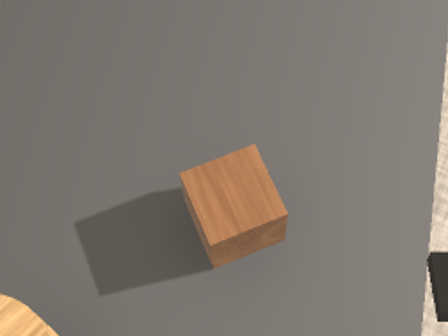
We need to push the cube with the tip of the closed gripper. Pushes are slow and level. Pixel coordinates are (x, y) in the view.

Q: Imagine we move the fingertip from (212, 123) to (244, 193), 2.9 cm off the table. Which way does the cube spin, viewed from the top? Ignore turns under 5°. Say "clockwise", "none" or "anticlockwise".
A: clockwise
